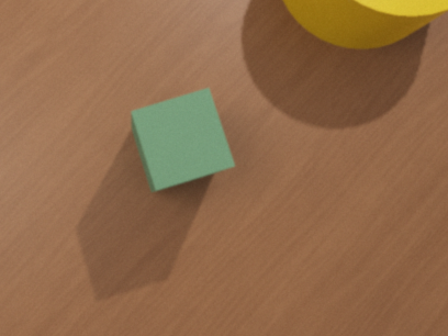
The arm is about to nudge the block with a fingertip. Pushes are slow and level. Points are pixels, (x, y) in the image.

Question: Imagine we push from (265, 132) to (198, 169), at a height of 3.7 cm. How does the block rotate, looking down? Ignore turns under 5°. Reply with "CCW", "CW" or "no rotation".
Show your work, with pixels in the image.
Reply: In the image, it goes mostly left.
The center of mass is at (177, 145).
The push's line passes below the center of mass.
Pushing left, below the center of mass, turns it clockwise.
Answer: CW
